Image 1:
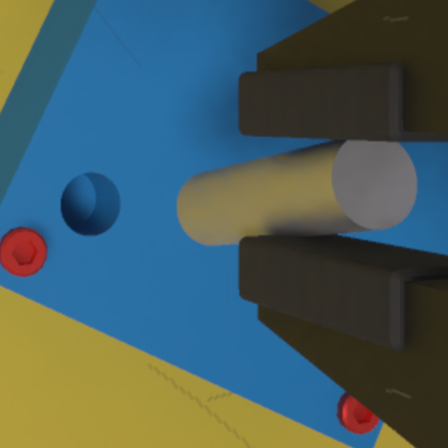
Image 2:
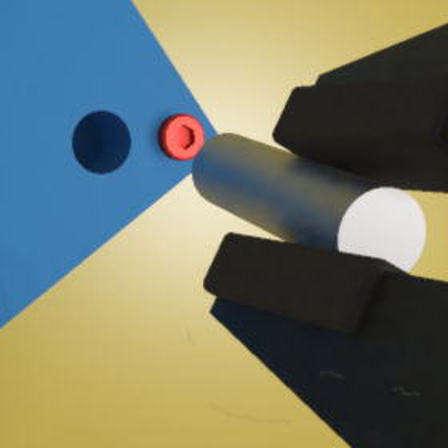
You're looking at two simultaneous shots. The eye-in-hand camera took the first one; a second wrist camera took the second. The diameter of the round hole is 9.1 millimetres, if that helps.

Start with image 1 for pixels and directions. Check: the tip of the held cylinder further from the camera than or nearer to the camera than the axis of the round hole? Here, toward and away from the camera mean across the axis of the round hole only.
nearer
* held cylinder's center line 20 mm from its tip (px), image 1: (303, 192)
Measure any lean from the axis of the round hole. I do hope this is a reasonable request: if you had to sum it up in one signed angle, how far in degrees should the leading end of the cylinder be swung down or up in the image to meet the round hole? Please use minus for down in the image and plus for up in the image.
+8.5°
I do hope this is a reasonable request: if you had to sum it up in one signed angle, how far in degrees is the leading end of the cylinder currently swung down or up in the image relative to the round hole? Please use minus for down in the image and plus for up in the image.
-8.5°
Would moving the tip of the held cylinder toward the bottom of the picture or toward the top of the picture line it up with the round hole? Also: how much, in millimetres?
down, 3 mm
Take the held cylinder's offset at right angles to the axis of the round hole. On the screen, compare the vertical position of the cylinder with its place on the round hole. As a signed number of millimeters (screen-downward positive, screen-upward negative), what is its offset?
-3 mm
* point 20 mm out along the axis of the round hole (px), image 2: (160, 144)
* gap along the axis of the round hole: 40 mm
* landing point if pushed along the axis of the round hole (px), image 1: (90, 185)
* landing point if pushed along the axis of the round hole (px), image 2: (93, 159)
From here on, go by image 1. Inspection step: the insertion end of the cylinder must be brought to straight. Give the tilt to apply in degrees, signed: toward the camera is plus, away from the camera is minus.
2.0°
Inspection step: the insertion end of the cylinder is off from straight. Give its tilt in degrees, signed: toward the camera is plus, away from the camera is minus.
-2.0°
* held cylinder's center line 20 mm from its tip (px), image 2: (314, 207)
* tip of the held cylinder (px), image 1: (211, 208)
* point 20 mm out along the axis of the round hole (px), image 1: (143, 216)
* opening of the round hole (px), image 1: (90, 204)
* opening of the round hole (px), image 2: (101, 142)
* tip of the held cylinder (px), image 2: (226, 169)
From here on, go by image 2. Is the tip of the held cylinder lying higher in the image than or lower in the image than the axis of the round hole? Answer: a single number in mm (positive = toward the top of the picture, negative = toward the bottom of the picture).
-2
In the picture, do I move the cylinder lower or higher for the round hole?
Move it higher in the picture.
